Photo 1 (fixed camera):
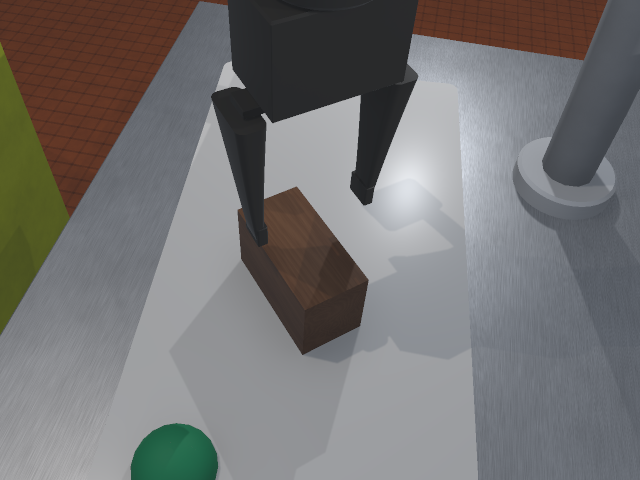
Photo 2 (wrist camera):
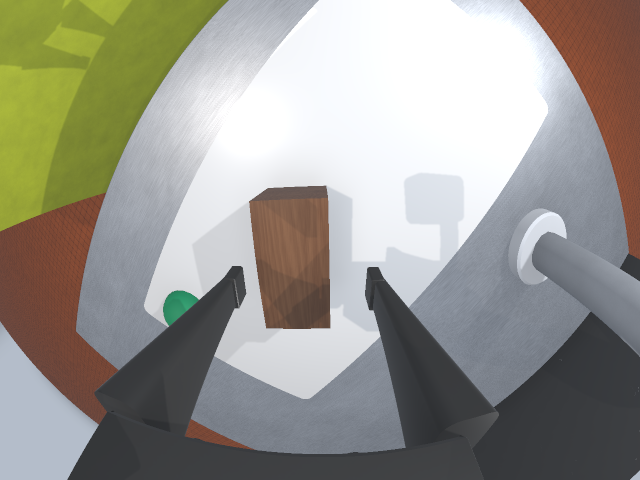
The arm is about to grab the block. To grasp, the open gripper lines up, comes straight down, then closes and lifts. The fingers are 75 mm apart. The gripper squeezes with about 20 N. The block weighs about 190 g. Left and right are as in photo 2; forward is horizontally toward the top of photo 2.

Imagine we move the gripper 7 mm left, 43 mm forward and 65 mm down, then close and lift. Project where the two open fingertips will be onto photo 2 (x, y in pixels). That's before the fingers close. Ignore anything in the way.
(253, 194) and (346, 194)

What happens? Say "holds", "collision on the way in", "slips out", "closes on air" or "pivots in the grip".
holds

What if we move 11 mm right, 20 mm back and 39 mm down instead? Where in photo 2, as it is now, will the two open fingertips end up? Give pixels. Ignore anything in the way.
(274, 279) and (369, 280)
